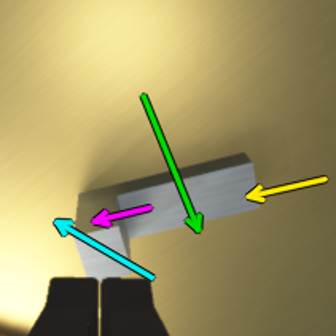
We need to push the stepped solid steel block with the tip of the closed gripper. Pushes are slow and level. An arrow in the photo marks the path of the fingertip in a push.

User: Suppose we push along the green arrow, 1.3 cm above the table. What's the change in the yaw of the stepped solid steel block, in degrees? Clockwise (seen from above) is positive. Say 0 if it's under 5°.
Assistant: 51
